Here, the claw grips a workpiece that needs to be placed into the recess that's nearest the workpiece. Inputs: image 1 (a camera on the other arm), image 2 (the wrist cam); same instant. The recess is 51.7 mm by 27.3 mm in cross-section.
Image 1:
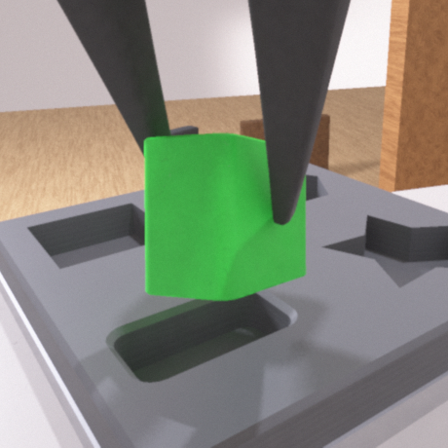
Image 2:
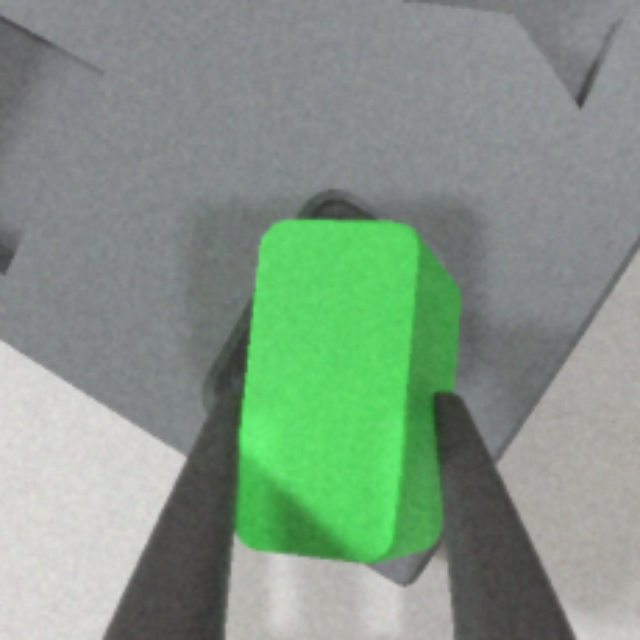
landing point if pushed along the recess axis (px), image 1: x=237, y=353

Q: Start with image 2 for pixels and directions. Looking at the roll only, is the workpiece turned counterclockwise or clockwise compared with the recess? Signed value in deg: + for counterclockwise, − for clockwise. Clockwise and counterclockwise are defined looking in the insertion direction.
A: 29.0

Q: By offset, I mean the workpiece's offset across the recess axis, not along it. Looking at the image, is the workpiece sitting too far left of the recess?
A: No

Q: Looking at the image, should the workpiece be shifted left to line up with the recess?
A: Yes
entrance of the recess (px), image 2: x=318, y=335

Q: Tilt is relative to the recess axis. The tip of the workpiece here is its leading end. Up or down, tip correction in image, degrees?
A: Up 19.4°

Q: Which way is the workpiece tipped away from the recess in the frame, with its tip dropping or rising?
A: dropping
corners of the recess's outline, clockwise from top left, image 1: x=107, y=334, x=249, y=283, x=298, y=317, x=145, y=383

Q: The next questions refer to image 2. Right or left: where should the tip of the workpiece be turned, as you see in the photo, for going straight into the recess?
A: left

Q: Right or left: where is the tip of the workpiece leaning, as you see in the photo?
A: right
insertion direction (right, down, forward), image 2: [0.14, -0.27, 0.95]
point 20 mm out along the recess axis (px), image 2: x=300, y=355
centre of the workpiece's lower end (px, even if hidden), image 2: x=383, y=408
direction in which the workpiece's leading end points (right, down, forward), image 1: [0.00, 1.00, 0.02]
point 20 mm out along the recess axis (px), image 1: x=201, y=267
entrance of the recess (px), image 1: x=204, y=325
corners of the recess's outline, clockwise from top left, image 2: x=325, y=188, x=445, y=261, x=313, y=473, x=201, y=405
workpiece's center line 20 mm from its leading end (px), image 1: x=233, y=208
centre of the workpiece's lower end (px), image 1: x=234, y=283
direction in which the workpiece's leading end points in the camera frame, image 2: [0.27, 0.07, 0.96]

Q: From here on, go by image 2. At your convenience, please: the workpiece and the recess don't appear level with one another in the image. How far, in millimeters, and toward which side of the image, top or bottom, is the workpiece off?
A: Toward the bottom, 8.7 mm

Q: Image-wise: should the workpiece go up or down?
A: Up
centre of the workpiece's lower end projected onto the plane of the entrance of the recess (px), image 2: x=395, y=379
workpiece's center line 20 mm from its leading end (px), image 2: x=355, y=397
